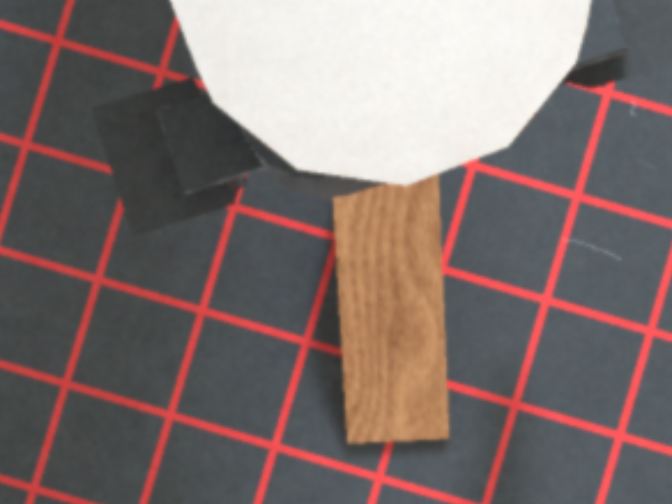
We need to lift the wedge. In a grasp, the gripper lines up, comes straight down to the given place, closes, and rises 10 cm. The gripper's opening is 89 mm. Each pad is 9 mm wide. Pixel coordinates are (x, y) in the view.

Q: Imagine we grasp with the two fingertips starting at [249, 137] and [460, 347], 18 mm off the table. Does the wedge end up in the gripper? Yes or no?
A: No
